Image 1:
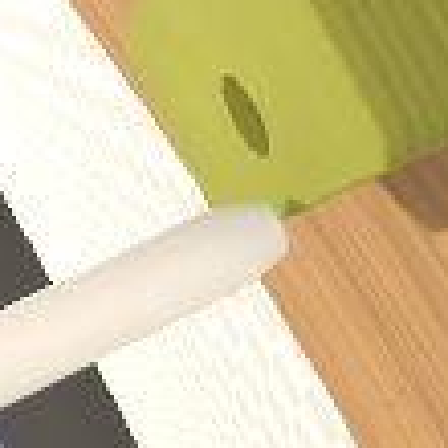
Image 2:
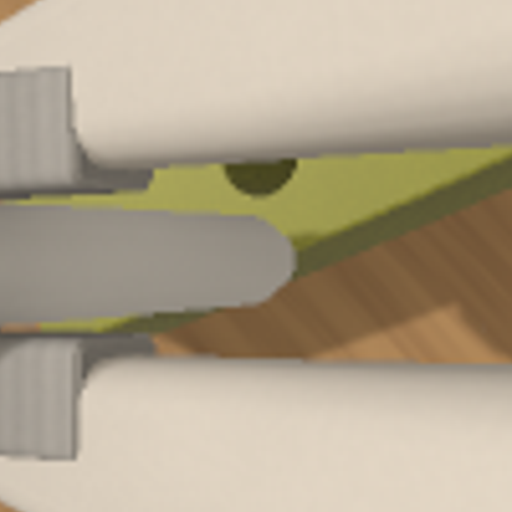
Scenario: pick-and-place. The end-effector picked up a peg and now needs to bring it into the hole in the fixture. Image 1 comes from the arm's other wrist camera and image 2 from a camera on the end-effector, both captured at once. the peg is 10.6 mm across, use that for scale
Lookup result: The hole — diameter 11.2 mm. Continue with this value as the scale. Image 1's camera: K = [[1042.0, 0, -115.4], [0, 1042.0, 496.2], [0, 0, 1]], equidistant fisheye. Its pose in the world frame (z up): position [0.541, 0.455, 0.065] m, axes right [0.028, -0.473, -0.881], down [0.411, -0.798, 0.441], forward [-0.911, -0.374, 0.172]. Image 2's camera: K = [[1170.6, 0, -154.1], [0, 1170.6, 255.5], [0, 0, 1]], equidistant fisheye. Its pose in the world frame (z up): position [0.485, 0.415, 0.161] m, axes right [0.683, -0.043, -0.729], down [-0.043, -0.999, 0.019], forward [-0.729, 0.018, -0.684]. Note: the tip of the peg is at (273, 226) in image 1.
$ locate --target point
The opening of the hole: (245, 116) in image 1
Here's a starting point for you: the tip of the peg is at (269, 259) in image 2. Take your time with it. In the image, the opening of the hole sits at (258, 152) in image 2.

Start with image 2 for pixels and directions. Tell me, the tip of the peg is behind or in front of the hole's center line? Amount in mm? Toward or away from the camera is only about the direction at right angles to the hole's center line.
In front, 3.3 mm
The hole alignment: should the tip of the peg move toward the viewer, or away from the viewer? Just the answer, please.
Away
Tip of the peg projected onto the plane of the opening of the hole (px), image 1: (291, 217)
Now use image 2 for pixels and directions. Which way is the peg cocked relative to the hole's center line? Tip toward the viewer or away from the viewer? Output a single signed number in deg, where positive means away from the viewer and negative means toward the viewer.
1
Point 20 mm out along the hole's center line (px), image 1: (101, 185)
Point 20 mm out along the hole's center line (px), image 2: (179, 143)
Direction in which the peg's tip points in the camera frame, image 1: [0.89, -0.44, -0.15]
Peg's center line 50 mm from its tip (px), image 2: (26, 264)
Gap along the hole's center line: 2.7 mm
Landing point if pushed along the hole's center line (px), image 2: (279, 259)
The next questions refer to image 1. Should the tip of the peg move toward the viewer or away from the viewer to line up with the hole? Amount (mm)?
Toward, 1.7 mm
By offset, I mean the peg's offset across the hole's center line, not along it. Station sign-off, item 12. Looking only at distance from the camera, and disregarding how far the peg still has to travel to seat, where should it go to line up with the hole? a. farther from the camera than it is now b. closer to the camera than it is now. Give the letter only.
b
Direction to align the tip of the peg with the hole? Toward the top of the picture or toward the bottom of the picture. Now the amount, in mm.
Up, 13.5 mm
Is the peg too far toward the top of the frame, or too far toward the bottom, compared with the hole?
Too far toward the bottom
